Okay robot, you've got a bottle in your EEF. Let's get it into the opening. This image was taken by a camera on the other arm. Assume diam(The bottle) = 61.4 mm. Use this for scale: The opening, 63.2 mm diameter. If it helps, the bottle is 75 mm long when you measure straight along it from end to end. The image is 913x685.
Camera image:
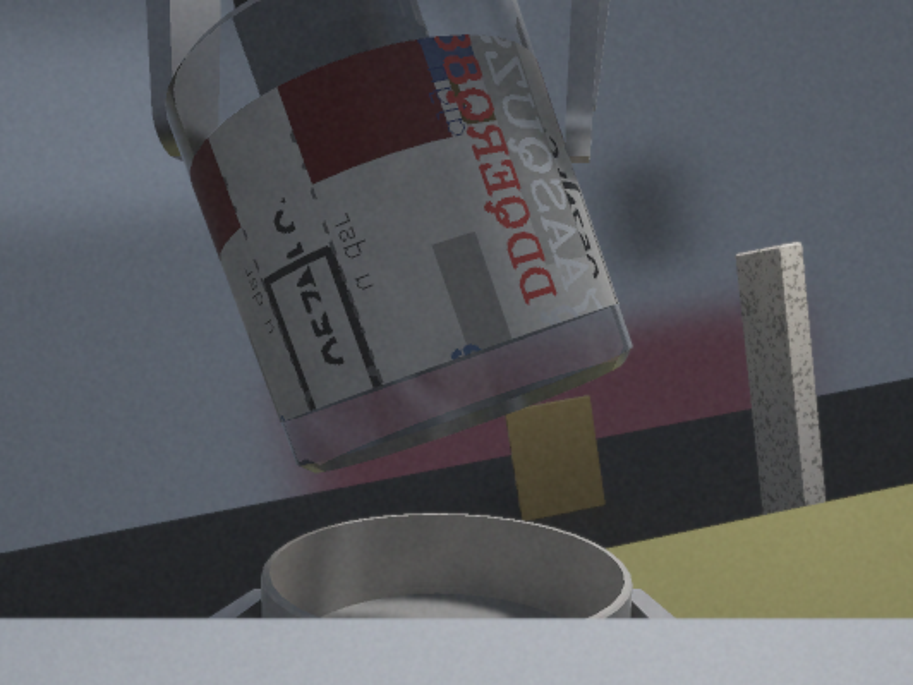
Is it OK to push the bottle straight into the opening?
No. Tilt the bottle's back end 21.5 deg right and 3.6 deg towards the camera, pivoting on its leading end. Move the bottle 3 mm left. Then push it straight in.
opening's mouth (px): (449, 561)
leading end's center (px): (468, 414)
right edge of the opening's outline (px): (619, 566)
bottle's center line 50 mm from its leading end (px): (372, 142)
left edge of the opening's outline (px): (276, 556)
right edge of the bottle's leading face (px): (619, 360)
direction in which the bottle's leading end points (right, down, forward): [0.33, 0.94, 0.07]
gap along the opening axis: 28 mm
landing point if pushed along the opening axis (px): (462, 563)
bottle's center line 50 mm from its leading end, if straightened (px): (478, 120)
